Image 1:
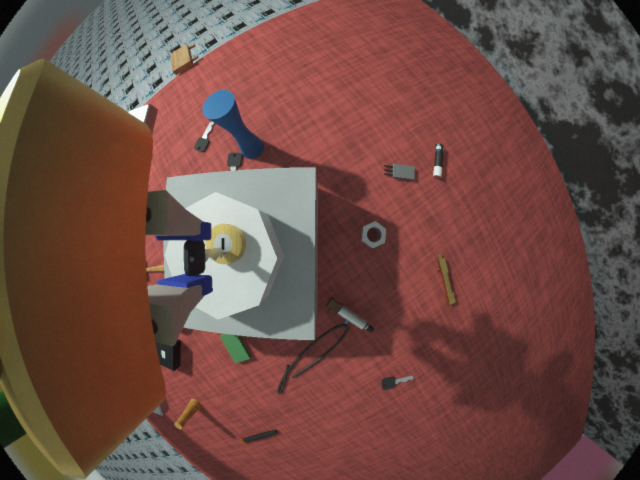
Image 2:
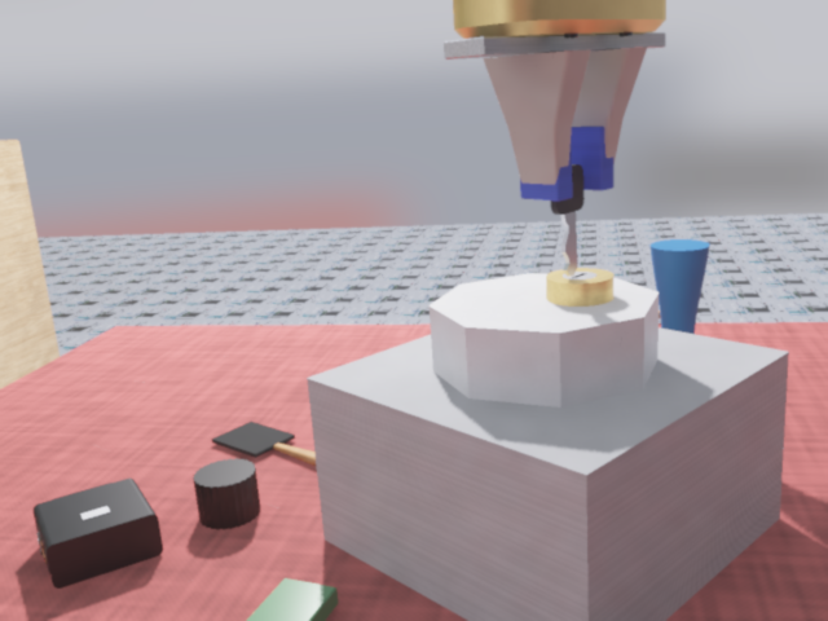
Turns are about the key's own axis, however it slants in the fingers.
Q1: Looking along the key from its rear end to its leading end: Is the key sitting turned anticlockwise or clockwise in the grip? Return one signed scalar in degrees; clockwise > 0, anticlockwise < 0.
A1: 0
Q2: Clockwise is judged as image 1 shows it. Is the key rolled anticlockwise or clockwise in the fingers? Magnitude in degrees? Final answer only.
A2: 0°
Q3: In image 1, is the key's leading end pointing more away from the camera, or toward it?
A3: Away
